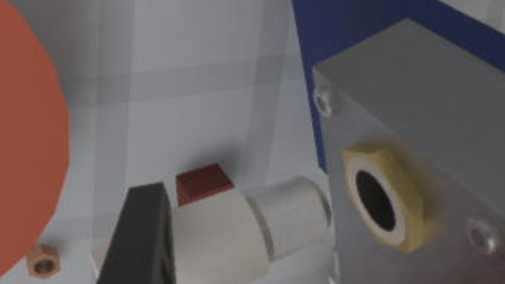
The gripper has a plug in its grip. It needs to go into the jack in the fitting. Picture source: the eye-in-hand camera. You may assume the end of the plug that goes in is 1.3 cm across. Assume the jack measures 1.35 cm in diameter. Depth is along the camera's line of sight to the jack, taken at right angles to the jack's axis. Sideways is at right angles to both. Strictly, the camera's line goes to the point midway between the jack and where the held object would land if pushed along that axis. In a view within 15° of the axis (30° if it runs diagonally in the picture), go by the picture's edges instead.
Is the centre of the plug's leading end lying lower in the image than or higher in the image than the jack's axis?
higher
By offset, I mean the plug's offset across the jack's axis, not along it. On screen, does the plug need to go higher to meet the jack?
No
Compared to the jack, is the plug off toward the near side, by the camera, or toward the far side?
Toward the near side, 3.7 mm.
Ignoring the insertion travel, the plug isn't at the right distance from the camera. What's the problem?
It's too close to the camera.
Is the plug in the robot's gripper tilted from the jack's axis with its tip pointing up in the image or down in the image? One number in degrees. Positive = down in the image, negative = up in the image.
5
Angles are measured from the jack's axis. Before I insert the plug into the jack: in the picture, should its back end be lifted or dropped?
Dropped
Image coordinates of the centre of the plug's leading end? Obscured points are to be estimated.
(319, 204)
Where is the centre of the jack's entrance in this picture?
(375, 201)
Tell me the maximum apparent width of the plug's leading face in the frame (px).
49
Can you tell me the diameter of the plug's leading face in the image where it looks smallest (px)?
18
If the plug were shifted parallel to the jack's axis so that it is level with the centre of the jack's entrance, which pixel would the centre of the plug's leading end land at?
(370, 176)
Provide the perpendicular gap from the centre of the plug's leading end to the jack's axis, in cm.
0.59
